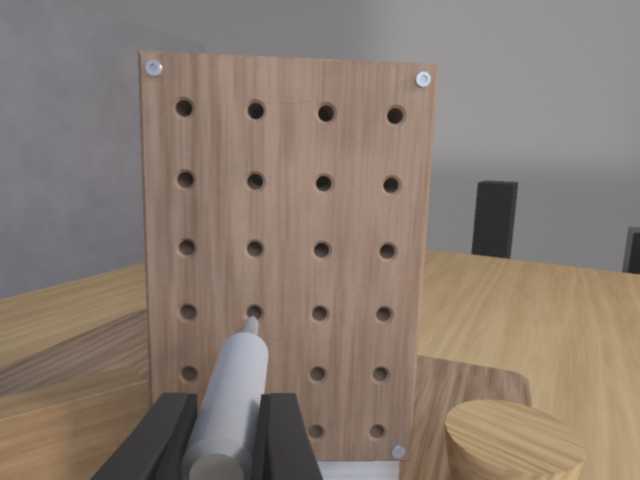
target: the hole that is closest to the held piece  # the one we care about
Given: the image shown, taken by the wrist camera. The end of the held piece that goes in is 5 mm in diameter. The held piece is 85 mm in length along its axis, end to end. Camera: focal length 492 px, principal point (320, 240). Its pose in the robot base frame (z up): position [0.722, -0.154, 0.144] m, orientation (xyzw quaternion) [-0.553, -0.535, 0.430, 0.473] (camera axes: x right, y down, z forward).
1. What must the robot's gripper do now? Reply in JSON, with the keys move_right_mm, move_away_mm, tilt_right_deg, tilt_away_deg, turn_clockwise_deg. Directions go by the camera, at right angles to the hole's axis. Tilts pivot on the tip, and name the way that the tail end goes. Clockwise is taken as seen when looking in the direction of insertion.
{"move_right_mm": 0.1, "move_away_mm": -0.1, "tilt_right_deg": 0, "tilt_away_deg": 0, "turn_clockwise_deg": 0}

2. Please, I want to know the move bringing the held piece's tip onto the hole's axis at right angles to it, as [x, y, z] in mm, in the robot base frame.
[0.0, 0.1, 0.1]

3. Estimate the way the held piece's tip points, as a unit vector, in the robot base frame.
[-1.00, 0.00, 0.00]
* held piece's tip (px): (253, 316)
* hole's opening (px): (253, 313)
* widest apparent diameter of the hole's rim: 15 px
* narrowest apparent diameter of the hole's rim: 14 px
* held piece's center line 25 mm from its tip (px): (246, 345)
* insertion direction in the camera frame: [-0.06, -0.18, 0.98]
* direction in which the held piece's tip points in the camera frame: [-0.06, -0.19, 0.98]
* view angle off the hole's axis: 19.6 degrees
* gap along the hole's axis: 2.8 mm
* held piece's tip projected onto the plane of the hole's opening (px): (253, 314)
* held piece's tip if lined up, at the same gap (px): (253, 316)
